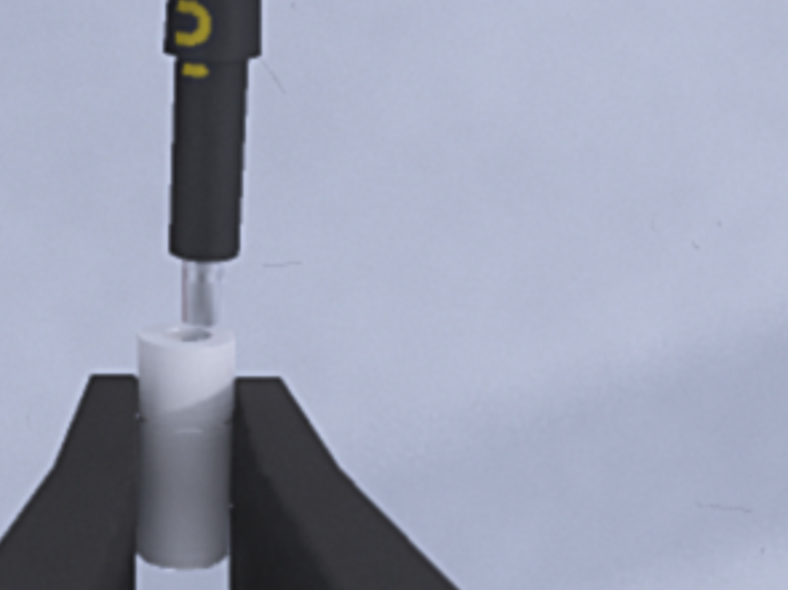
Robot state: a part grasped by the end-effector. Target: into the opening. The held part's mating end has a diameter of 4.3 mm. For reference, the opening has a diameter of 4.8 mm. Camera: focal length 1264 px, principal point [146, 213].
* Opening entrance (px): [186, 334]
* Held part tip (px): [201, 320]
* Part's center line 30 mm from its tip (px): [213, 26]
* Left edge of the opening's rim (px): [163, 333]
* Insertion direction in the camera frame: [-0.02, 0.98, 0.18]
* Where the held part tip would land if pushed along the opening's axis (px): [200, 338]
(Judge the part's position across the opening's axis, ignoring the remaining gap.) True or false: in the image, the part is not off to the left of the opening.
True
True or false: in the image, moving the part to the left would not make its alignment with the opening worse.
True
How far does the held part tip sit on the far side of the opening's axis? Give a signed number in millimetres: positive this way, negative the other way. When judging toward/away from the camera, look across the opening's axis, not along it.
-2
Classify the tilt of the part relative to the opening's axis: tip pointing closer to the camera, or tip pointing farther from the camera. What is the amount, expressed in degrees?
Farther, 6°
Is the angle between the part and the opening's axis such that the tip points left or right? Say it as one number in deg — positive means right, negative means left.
-1
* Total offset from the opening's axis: 2 mm
